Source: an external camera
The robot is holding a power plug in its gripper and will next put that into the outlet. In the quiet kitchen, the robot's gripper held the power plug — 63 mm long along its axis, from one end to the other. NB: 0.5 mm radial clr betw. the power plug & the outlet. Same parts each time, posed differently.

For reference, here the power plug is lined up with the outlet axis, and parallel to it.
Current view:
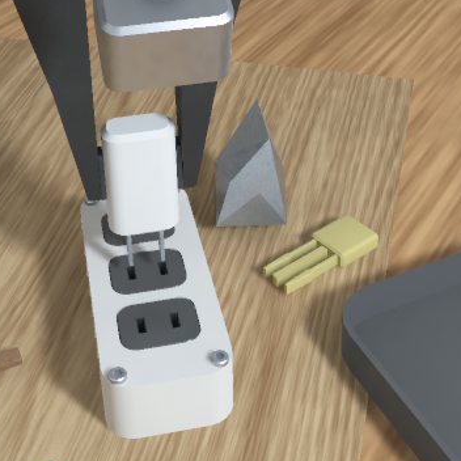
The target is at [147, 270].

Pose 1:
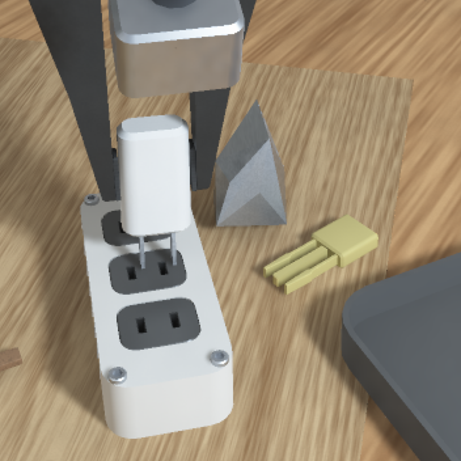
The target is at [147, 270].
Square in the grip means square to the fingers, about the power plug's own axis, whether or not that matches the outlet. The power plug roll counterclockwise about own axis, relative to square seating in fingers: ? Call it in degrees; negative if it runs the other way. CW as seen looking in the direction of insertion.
0
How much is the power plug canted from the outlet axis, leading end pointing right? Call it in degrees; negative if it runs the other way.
-1
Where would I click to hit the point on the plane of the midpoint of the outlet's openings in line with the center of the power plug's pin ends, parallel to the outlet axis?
[158, 263]
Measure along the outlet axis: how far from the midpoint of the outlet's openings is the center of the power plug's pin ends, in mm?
1 mm

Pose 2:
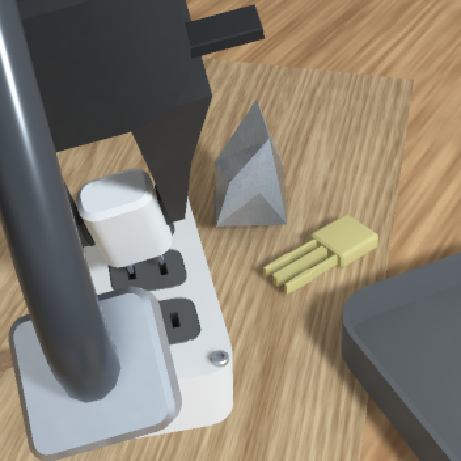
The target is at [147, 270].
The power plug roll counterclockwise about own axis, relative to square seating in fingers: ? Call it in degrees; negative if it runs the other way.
2
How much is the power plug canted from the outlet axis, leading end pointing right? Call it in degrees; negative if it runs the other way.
9
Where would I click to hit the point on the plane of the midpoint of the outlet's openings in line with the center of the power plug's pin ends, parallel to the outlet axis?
[146, 267]
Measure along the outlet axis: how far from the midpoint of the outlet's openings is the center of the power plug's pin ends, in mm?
3 mm

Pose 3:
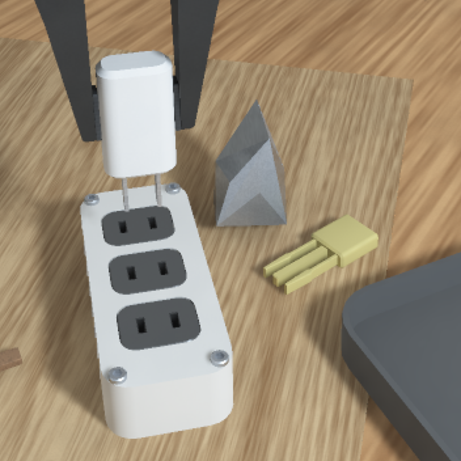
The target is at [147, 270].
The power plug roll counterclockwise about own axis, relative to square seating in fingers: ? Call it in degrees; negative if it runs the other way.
0
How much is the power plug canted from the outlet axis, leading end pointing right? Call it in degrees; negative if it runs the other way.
0
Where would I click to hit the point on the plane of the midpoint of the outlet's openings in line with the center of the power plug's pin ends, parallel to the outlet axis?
[147, 271]
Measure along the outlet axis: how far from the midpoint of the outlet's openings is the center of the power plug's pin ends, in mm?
32 mm

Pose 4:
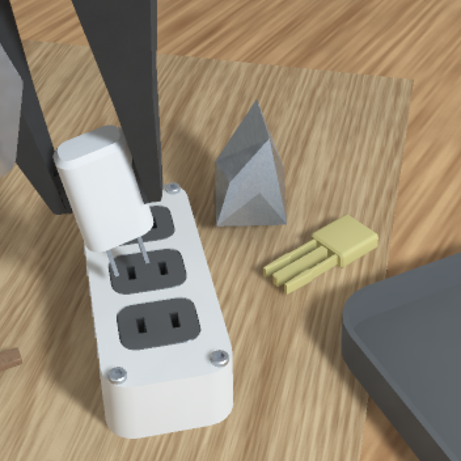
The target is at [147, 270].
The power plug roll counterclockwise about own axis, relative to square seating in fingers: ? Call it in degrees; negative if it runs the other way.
23
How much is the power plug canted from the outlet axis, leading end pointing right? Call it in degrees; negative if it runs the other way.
11
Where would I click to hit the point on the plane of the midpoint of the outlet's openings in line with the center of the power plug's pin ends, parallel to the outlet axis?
[131, 278]
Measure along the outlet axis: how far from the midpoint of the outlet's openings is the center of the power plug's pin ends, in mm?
7 mm

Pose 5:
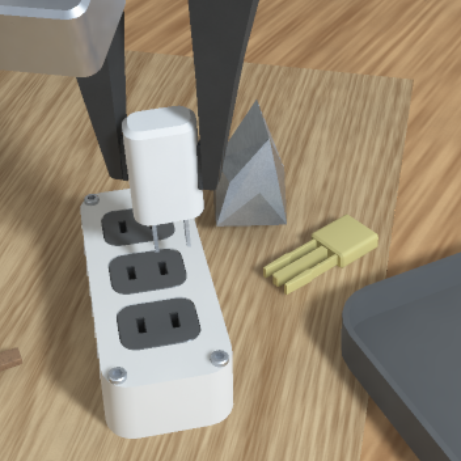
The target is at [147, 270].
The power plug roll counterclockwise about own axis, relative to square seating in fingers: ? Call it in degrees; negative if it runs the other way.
22
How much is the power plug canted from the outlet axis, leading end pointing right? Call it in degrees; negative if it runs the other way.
2
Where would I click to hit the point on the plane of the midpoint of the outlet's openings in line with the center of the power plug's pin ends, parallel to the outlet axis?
[173, 265]
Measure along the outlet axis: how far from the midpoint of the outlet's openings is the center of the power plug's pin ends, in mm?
11 mm

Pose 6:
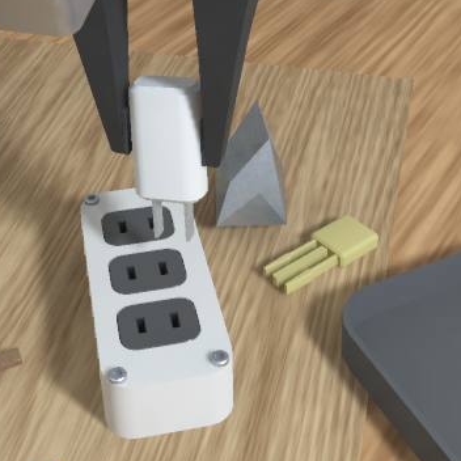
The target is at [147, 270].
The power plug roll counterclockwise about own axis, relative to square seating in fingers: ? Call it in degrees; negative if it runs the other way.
0
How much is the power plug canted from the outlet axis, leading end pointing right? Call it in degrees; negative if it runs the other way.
0
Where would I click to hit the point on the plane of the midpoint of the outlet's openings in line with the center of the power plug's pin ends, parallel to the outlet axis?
[176, 278]
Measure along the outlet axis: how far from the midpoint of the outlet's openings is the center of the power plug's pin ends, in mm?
21 mm

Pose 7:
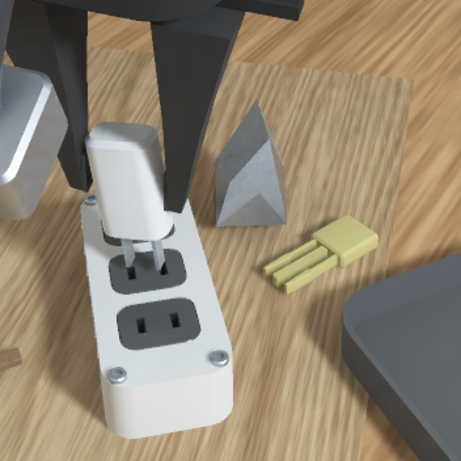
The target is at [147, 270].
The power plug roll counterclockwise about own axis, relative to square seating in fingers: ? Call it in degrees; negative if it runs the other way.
0
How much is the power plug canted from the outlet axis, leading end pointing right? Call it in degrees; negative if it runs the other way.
6
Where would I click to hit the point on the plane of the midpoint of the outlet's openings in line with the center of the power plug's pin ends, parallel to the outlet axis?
[146, 270]
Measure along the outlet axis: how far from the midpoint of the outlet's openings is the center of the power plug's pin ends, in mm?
3 mm
